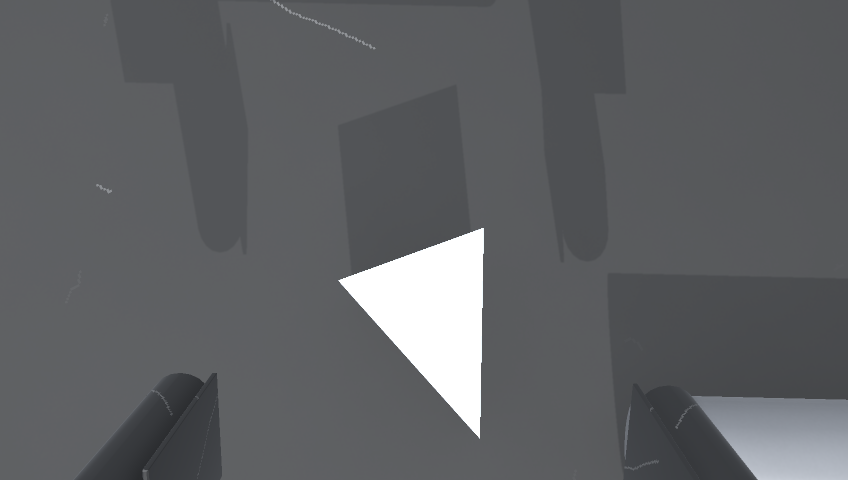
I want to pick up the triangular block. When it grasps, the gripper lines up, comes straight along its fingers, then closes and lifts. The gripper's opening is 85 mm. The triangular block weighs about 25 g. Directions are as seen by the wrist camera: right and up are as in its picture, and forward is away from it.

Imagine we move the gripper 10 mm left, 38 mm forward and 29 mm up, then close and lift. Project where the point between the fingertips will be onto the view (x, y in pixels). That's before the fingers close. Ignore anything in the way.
(384, 281)

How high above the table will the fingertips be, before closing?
13 mm

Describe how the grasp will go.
It's held firmly, and lifts cleanly.
